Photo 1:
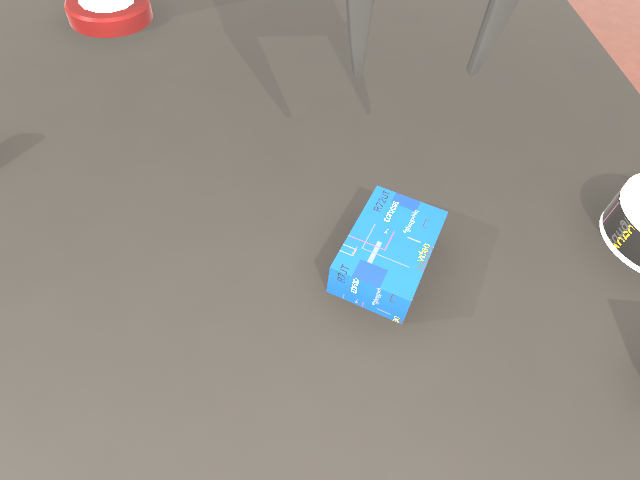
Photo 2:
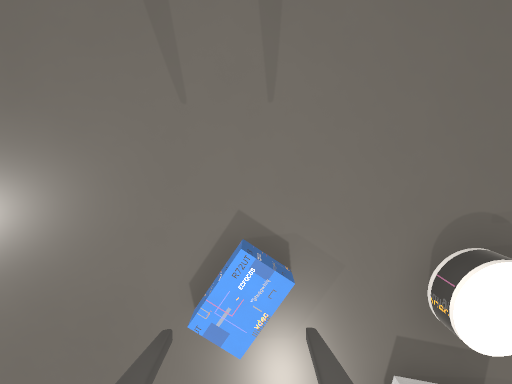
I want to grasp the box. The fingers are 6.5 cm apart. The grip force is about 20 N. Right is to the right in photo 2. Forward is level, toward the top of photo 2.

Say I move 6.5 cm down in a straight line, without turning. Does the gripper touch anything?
No.
